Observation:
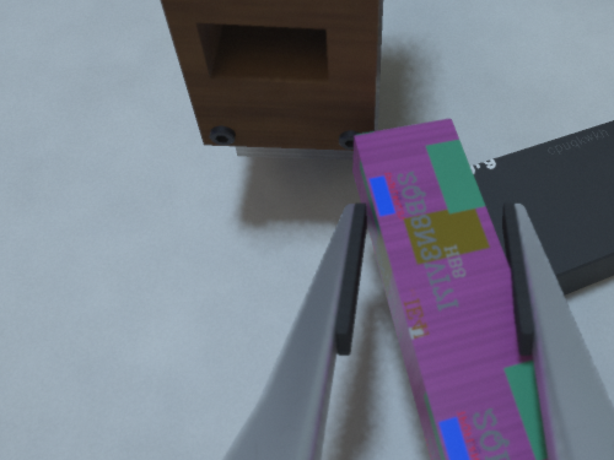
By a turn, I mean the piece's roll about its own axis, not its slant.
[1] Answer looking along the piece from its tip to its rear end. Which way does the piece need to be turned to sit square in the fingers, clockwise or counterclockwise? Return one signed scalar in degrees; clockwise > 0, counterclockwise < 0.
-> +7.0
